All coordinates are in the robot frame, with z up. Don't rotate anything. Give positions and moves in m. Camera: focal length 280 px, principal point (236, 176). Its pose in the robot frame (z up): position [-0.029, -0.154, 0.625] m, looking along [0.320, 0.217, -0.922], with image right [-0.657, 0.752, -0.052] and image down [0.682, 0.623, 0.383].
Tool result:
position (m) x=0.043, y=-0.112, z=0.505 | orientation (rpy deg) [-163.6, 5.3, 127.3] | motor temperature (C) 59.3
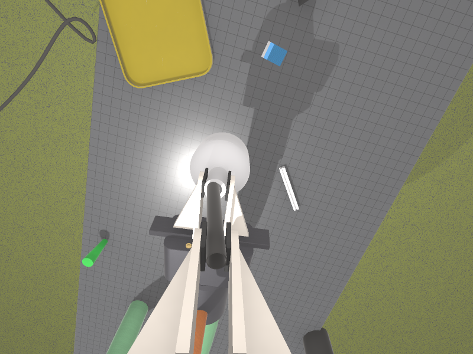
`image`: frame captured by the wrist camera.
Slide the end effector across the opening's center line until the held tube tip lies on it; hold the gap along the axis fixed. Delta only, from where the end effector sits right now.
x=0.001, y=0.002, z=0.000
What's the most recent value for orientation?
[-163.6, 5.3, 127.3]
